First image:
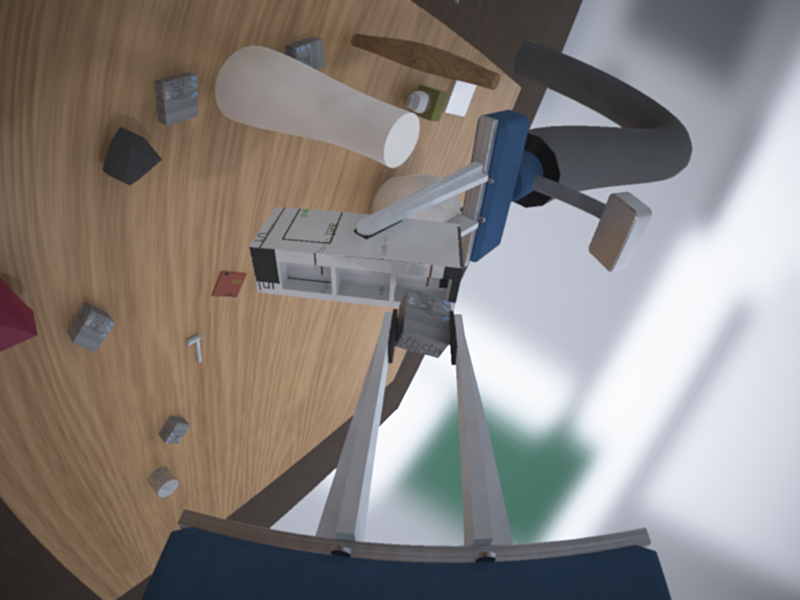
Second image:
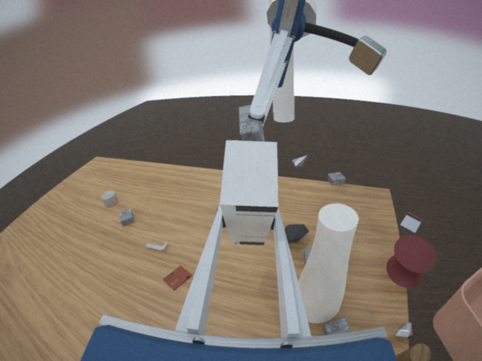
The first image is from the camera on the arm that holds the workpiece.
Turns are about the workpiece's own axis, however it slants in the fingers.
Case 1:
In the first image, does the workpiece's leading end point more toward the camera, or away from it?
away

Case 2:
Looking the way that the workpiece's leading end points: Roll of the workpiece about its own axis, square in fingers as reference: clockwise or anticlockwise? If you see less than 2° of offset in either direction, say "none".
clockwise
